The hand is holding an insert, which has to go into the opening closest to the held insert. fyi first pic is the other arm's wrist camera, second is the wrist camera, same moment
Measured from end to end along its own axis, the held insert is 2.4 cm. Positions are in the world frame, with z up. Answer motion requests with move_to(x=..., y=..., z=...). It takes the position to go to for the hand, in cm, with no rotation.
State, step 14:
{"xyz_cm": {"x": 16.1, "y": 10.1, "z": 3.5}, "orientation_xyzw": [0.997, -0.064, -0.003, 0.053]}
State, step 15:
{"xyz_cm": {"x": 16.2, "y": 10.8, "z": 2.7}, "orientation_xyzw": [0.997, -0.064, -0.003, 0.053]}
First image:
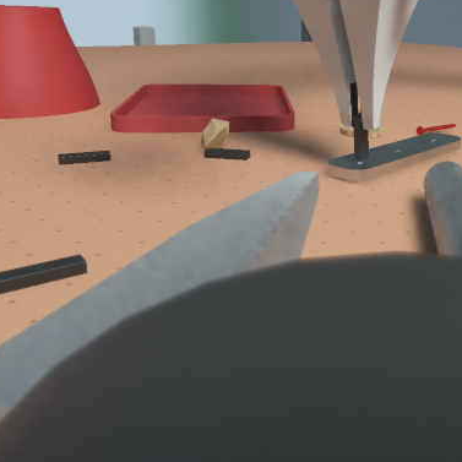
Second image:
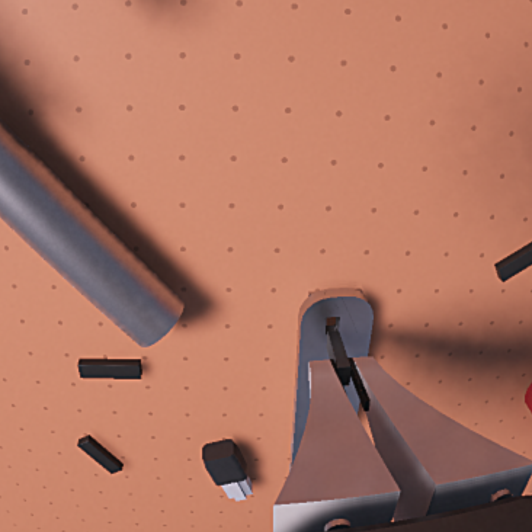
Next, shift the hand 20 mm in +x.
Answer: move_to(x=18.2, y=10.8, z=2.7)

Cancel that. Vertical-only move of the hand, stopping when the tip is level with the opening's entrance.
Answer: move_to(x=16.2, y=10.8, z=2.5)

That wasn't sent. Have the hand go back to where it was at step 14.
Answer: move_to(x=16.1, y=10.1, z=3.5)
